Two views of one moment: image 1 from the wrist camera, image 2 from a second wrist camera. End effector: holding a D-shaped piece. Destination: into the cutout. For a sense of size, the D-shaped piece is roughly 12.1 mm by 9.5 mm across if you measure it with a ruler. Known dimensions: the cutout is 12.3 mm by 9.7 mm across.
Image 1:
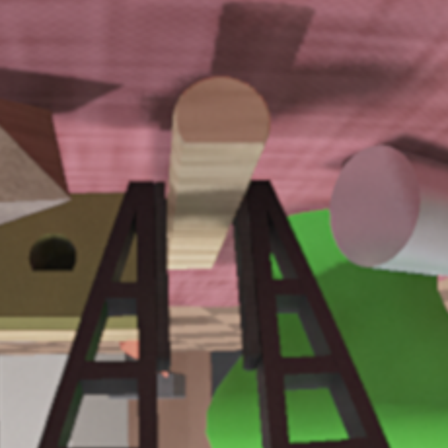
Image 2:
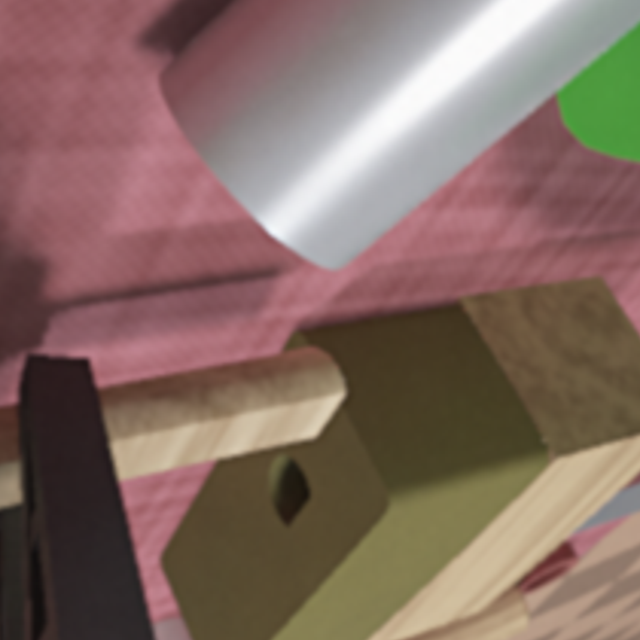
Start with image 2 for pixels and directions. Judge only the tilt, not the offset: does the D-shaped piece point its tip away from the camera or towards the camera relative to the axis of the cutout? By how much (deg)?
0.0°
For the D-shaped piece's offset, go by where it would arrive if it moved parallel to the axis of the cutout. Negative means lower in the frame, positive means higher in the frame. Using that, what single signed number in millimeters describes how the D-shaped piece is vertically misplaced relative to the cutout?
+13 mm
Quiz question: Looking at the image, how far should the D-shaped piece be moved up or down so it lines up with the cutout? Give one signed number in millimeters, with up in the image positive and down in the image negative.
-13 mm
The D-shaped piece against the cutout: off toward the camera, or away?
toward the camera
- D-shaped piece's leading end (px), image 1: (189, 254)
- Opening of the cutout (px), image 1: (52, 257)
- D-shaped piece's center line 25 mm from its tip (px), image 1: (195, 229)
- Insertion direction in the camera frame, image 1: [-0.06, 0.22, 0.97]
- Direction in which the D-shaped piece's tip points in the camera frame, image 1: [-0.06, 0.22, 0.97]
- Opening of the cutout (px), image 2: (290, 493)
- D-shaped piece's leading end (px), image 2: (320, 393)
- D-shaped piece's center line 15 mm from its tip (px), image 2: (221, 413)
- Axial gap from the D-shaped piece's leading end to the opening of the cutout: 11 mm
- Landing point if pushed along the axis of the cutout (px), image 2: (384, 380)
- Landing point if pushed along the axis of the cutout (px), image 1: (187, 262)
